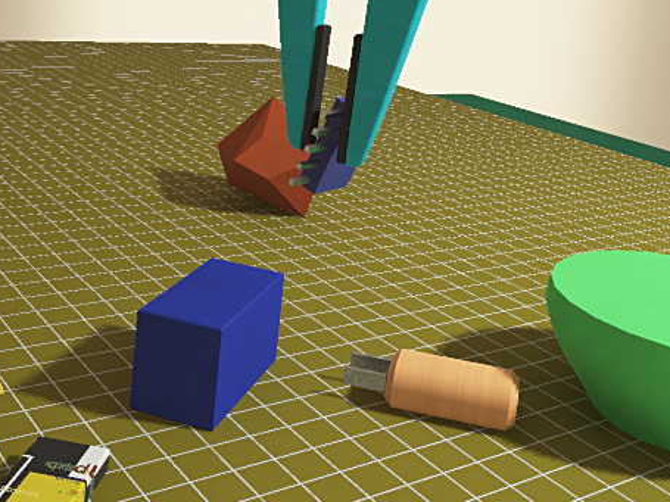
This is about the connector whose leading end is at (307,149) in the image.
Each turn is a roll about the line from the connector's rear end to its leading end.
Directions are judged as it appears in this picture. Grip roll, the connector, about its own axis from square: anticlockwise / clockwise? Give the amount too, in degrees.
clockwise, 15.5°

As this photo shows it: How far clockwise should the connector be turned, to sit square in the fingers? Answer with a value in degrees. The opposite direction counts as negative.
-15.5

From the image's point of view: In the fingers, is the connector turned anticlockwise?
no
